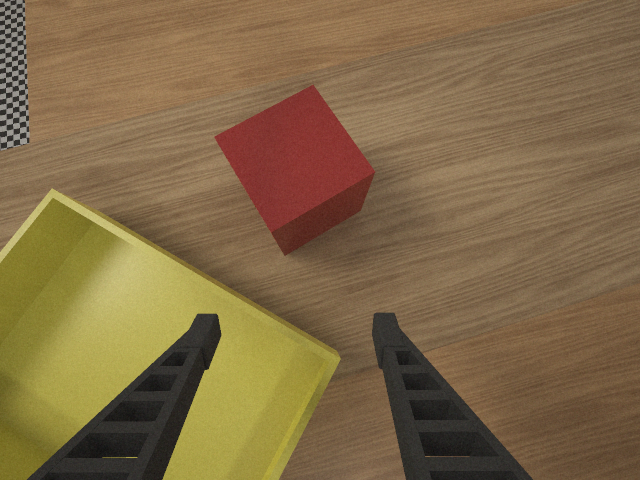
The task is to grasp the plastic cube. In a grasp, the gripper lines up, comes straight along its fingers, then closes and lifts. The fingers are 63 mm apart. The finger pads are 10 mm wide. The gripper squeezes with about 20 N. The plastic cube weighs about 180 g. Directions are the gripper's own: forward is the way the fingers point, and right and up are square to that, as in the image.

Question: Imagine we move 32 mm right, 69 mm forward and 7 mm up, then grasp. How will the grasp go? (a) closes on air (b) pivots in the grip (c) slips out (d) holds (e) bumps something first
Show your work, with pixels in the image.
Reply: Open fingertips: [303, 237] and [409, 236]
Their height above the table: 18 mm
Way in: a finger hits the plastic cube at [287, 238].
Answer: e
